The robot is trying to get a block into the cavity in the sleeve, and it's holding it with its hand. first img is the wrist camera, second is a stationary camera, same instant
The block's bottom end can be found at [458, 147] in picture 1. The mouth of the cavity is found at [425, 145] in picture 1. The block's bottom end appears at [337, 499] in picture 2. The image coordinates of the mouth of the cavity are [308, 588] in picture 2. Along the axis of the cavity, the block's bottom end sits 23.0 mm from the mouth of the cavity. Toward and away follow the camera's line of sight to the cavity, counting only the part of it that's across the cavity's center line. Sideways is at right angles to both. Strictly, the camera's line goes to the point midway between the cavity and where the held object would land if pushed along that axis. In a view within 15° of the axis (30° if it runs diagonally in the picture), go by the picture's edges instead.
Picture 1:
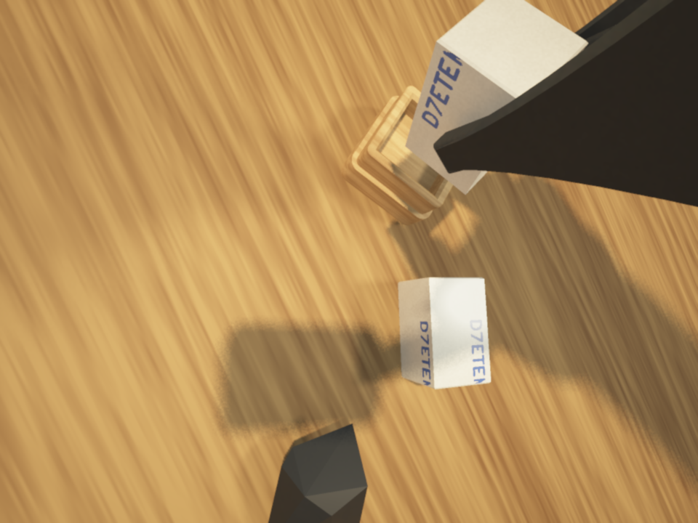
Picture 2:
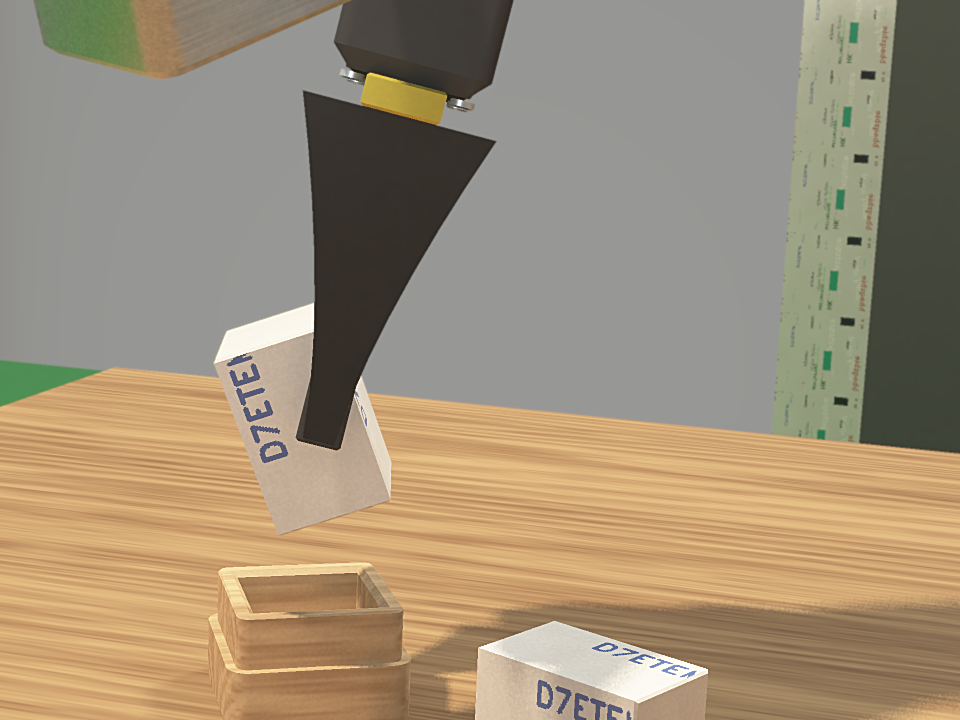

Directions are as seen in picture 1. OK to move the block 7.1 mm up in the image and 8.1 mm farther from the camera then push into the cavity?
No. Swing the block's tail end 19.5° down in the image and 7.4° farther from the camera, pivoting on its leading end. Turn it 13.7° counterclockwise, as seen from its tail end. Then make that move, and guide it straight in.
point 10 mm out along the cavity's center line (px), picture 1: [439, 134]
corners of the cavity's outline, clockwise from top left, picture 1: [413, 96], [466, 142], [436, 195], [379, 149]
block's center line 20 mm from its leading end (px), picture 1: [480, 103]
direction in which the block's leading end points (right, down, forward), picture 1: [-0.04, 0.31, 0.95]
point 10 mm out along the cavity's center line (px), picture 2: [309, 545]
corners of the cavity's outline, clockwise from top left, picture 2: [237, 572], [357, 567], [383, 605], [255, 611]
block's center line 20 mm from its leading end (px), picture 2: [306, 415]
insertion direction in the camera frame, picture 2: [-0.04, 0.98, 0.18]
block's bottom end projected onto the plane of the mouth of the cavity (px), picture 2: [334, 601]
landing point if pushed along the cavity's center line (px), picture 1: [421, 171]

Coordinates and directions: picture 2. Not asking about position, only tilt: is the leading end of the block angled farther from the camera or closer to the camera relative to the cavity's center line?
farther

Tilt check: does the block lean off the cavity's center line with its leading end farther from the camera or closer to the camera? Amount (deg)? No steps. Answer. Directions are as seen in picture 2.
3.9° farther
